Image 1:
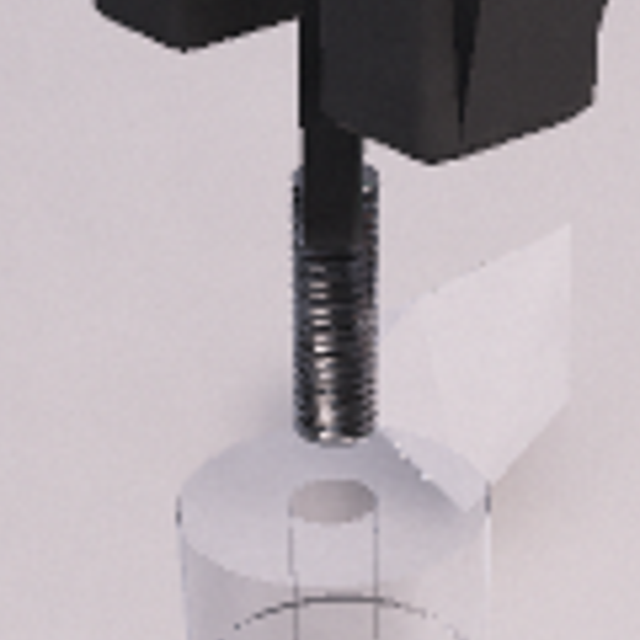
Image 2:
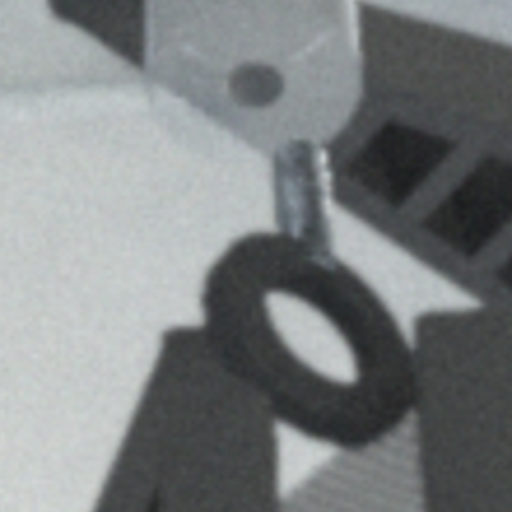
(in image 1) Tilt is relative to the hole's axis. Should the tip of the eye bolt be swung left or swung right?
It should be swung right.
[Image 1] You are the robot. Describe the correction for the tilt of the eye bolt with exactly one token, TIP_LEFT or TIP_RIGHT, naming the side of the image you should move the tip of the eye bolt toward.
TIP_RIGHT
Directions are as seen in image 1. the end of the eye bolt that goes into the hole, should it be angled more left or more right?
right
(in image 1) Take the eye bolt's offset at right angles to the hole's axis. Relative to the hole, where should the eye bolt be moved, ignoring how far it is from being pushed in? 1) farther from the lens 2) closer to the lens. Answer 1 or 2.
1
